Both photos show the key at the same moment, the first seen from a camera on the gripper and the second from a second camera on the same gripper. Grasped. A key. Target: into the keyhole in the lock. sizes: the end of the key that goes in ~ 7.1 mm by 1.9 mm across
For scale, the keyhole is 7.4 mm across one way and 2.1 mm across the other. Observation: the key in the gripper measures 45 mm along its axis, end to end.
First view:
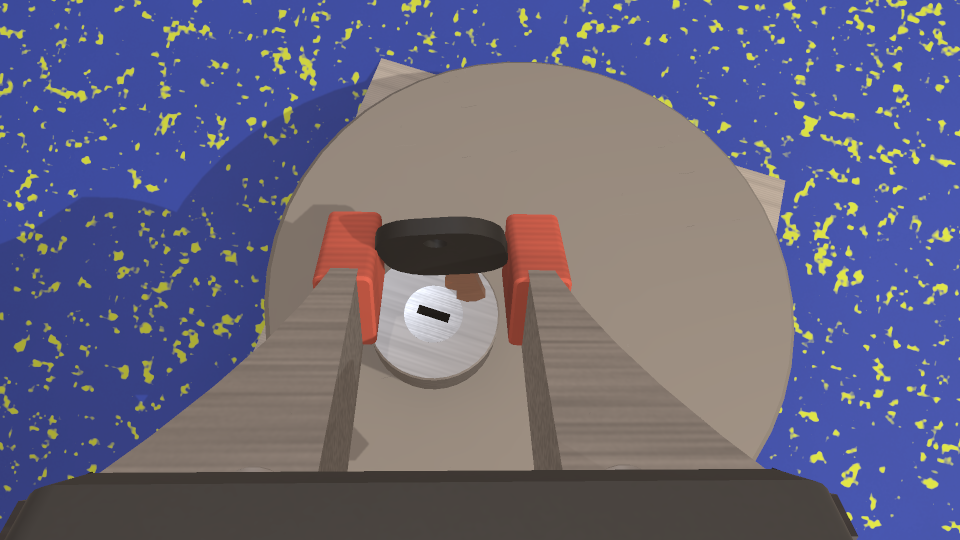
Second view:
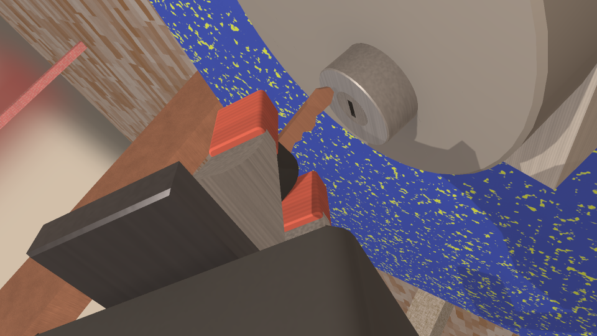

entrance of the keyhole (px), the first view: (433,313)
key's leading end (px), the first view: (471,297)
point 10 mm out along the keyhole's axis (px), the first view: (433,301)
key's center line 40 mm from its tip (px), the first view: (436,236)
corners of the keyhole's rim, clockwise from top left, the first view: (419,304), (450,314), (447,323), (416,313)
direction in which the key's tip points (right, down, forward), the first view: [0.13, 0.29, 0.95]
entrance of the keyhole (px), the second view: (351,109)
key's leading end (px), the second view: (330,89)
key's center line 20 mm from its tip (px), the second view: (289,140)
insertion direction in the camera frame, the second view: [0.73, -0.65, 0.20]
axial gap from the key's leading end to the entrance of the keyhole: 1.8 mm
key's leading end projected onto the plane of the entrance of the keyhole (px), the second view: (334,85)
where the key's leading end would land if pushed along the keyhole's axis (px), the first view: (470,299)
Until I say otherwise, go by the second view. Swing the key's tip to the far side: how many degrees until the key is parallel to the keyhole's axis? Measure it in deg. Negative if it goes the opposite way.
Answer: 4.6
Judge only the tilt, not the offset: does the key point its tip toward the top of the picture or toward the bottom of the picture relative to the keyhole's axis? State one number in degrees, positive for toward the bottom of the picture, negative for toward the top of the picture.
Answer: -10.1
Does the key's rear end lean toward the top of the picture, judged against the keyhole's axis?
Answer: no
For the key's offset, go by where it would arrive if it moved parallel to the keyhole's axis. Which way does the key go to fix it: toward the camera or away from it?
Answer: Away from the camera, 1.6 mm.
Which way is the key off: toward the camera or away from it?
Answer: Toward the camera, 1.6 mm.
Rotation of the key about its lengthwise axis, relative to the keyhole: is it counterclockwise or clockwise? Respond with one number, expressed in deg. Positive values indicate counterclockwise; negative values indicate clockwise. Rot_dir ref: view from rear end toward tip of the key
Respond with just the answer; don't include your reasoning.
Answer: 17.8
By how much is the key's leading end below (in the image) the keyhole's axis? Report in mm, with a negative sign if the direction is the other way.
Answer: -8.8
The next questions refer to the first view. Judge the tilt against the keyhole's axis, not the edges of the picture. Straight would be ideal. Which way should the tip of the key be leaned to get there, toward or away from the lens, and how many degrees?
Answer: Toward the lens, 2.2°
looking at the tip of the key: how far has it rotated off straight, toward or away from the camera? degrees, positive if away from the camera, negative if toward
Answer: +2.2°
